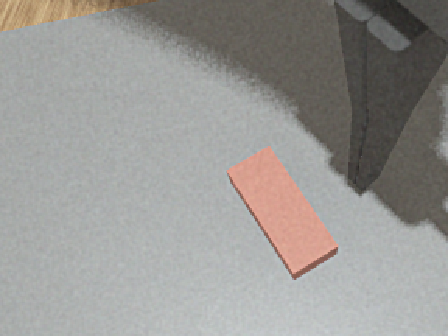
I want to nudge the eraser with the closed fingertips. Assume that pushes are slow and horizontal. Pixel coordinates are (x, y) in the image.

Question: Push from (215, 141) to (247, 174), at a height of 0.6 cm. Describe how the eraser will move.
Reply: It slides along with almost no turn.
